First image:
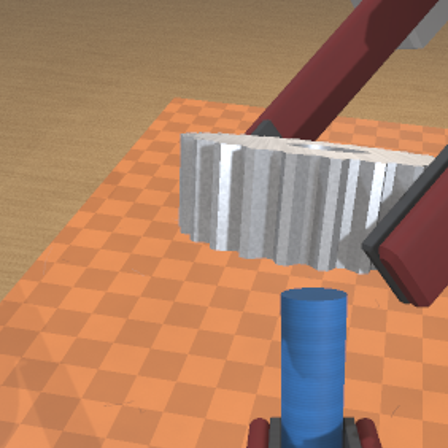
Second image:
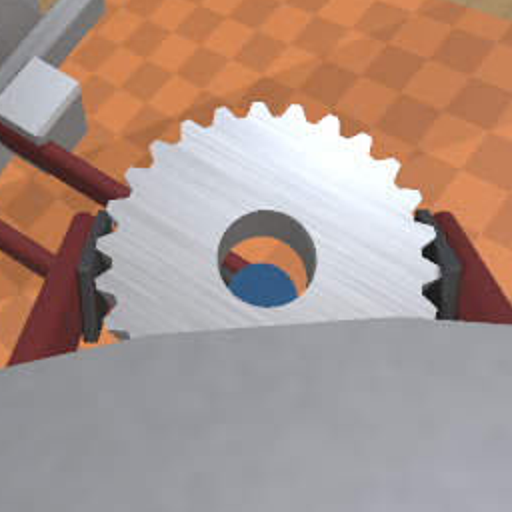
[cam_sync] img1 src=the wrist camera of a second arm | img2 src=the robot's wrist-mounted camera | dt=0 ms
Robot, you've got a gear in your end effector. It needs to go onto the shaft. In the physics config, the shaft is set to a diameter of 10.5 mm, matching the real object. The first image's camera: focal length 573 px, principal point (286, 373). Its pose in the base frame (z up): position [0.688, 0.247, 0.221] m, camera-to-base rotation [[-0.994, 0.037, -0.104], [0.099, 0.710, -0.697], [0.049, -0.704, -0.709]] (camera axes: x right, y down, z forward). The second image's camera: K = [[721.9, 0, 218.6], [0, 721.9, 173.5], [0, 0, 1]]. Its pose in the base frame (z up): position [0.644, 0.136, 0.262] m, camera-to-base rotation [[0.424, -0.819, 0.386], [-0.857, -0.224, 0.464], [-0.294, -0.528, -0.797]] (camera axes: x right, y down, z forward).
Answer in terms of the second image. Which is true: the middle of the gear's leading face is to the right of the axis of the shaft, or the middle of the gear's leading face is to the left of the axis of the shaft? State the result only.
left

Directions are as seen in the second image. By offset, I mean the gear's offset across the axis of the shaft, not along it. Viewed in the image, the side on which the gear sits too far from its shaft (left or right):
Left
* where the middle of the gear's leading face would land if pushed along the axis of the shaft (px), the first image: (316, 295)
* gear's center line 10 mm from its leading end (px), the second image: (265, 262)
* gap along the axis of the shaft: 0.90 cm
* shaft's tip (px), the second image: (262, 297)

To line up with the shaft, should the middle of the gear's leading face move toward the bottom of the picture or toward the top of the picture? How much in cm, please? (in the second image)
0.05 cm down

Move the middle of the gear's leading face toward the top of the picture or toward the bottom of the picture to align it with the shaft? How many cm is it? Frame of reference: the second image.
0.05 cm down
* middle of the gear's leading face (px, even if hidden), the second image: (262, 279)
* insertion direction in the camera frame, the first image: [0.00, 0.94, 0.33]
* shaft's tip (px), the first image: (314, 293)
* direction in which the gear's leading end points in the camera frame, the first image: [-0.10, 0.91, 0.41]

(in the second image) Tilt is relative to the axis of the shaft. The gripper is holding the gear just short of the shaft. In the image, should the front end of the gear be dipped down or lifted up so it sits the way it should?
down
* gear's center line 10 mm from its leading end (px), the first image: (326, 166)
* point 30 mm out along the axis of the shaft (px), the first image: (317, 82)
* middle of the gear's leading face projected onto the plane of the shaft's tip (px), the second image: (252, 294)
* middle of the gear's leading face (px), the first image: (318, 236)
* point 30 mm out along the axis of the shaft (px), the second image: (308, 237)

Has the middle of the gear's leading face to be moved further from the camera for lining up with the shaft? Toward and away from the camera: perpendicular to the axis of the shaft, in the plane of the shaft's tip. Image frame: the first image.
yes

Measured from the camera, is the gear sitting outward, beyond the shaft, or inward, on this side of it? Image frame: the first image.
Inward

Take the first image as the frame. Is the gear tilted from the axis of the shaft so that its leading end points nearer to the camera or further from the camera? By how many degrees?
5° further

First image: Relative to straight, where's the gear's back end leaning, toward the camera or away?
It's leaning toward the camera.
